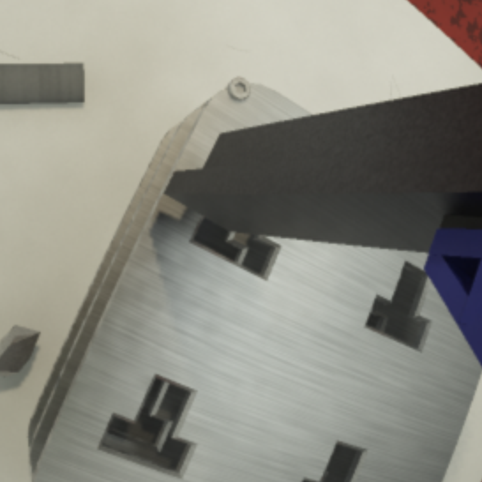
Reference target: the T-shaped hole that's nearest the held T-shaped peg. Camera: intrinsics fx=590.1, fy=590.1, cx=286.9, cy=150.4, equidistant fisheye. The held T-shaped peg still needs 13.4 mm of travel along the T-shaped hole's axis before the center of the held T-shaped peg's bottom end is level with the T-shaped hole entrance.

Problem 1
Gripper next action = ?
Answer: Swing the held T-shaped peg's back end 7 deg toward the top of the picture and 5 deg toward the viewer, pivoting on its tip. Move the held T-shaped peg 12.1 mm toward the bottom of the picture and 10.9 mm away from the viewer. Then slide it straight in.
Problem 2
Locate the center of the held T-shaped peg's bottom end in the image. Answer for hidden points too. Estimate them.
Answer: (213, 176)
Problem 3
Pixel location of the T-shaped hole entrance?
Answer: (247, 221)
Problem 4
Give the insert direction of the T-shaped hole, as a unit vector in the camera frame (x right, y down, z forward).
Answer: [-0.45, 0.16, 0.88]
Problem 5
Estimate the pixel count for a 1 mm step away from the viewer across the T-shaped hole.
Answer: 3.7
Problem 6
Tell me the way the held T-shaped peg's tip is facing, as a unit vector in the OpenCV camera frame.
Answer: [-0.54, 0.06, 0.84]
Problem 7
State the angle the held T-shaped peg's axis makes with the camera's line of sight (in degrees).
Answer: 26 deg
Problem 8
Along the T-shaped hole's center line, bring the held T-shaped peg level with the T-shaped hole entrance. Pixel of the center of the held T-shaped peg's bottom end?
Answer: (195, 183)
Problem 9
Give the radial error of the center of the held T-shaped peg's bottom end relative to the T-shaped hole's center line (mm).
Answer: 16.3 mm
